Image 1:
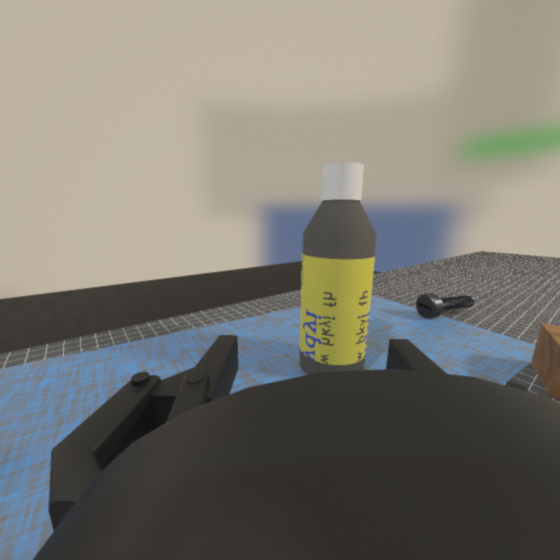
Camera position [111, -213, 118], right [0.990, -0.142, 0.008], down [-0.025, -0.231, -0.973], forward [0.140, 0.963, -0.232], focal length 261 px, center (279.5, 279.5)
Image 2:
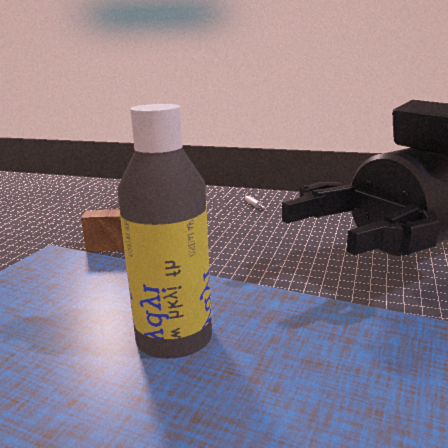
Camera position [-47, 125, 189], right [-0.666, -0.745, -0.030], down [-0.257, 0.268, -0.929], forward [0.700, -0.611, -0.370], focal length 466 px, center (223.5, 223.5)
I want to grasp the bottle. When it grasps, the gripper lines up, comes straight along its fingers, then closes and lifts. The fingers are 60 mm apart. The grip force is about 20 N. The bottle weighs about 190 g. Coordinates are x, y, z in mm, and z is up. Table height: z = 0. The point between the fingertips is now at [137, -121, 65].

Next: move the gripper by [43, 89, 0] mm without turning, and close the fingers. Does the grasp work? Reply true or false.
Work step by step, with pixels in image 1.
Open fingertips: [296, 290] and [376, 291]
Their height above the table: 65 mm
Way in: clear.
The fingers overlap it by 20 mm from their tips.
Width at the pads: 50 mm
Once gripped, the pads press on it about 10° from head-on.
Weight: about 190 g
Center of mass: [335, 288]
The pads can hold that.
Answer: true
